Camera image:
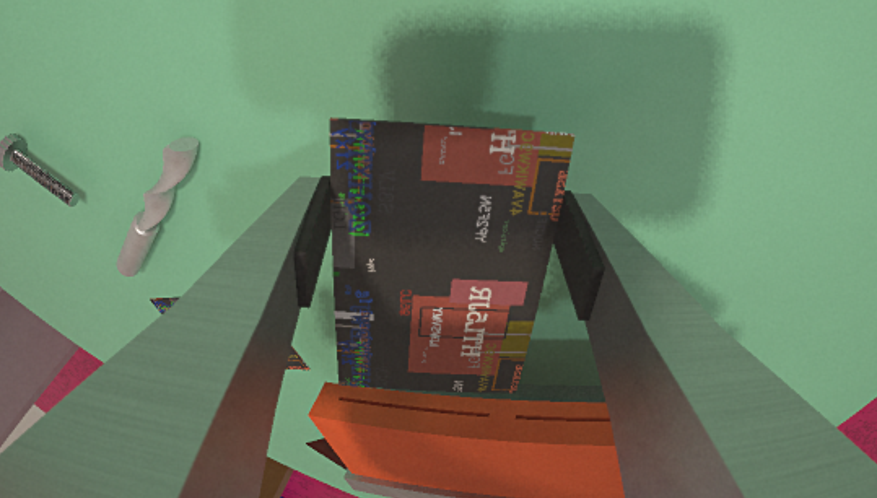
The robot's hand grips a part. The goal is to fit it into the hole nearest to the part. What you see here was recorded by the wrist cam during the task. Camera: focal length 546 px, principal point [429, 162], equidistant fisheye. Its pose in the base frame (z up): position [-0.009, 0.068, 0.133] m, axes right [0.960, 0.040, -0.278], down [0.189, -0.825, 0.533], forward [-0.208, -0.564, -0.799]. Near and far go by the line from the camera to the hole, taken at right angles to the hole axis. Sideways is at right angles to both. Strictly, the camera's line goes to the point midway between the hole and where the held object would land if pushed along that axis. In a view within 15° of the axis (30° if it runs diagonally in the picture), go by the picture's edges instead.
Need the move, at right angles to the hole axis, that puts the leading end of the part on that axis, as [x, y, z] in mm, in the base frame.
[-10.6, -3.4, -1.9]
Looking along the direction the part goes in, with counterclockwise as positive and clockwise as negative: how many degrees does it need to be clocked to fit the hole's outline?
-17°
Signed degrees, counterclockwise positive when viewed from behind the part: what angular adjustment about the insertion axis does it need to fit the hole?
-17
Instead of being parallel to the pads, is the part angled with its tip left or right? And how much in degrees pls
0 degrees
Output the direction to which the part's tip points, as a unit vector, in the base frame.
[0.01, -0.99, 0.14]
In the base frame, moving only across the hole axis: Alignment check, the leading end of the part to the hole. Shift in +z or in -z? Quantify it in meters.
0.002 m -z
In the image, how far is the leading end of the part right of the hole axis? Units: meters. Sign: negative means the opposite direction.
+0.008
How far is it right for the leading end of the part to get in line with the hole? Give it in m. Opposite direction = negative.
-0.008
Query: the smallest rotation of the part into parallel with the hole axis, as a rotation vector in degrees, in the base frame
[8, 3, 17]
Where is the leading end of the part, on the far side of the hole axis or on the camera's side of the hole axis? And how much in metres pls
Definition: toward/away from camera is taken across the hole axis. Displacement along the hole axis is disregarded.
0.008 m to the camera's side
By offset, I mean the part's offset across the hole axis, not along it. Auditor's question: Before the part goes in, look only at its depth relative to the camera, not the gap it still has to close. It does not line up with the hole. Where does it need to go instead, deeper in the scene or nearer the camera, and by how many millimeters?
Deeper in the scene, 8 mm
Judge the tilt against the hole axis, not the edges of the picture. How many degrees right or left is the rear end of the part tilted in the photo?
18° right.
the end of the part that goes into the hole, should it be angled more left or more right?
right
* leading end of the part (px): [427, 390]
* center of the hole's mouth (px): [409, 407]
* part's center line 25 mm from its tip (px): [433, 332]
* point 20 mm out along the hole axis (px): [391, 372]
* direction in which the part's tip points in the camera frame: [-0.07, 0.89, 0.44]
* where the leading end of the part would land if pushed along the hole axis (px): [439, 416]
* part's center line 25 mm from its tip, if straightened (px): [404, 337]
